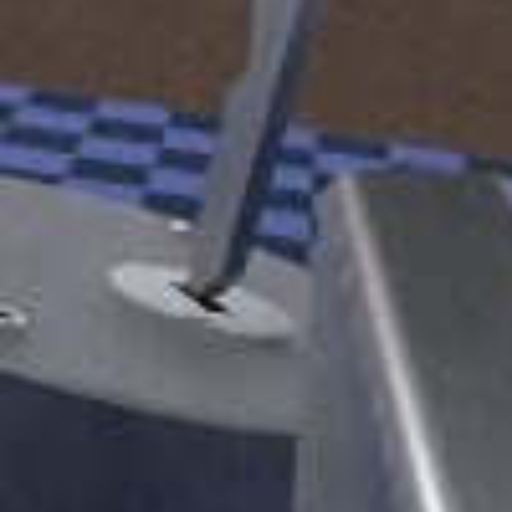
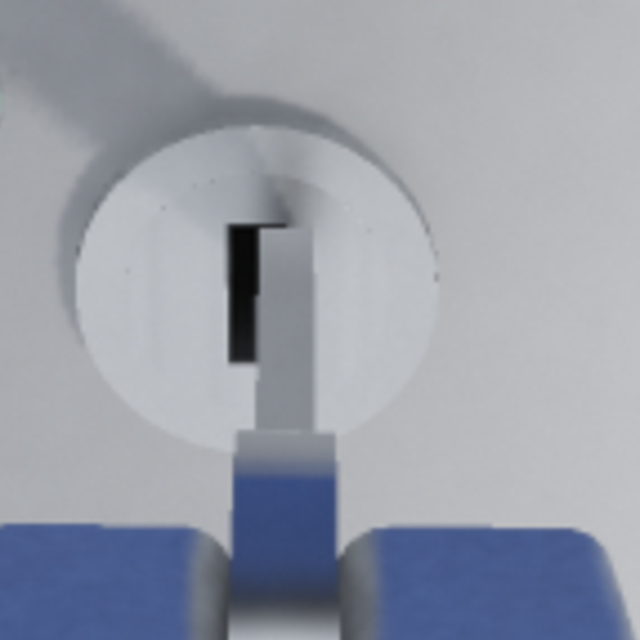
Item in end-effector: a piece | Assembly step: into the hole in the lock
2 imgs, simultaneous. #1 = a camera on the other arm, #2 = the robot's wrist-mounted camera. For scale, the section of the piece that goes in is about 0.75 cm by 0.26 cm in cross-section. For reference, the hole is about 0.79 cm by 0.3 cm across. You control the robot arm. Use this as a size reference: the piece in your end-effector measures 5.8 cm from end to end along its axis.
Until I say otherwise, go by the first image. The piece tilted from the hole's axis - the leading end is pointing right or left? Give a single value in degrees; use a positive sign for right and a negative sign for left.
0

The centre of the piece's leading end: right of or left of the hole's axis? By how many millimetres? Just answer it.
left, 0.1 mm

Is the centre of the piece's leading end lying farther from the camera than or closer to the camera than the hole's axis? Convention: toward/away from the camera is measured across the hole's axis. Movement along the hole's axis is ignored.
closer

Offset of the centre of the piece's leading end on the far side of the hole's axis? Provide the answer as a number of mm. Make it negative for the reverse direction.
-2.5
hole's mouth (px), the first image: x=201, y=298
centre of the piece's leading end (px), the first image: x=202, y=291
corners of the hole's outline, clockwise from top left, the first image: x=168, y=282, x=193, y=285, x=234, y=315, x=209, y=312
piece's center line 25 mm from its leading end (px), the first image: x=274, y=42
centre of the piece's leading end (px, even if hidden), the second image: x=286, y=270
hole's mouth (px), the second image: x=256, y=295
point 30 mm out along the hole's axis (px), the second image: x=248, y=608
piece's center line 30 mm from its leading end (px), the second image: x=284, y=585
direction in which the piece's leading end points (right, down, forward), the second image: [0.02, -0.50, 0.86]
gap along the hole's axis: 1.4 mm
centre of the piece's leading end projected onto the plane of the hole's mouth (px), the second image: x=286, y=259
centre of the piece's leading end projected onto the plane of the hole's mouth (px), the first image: x=198, y=305
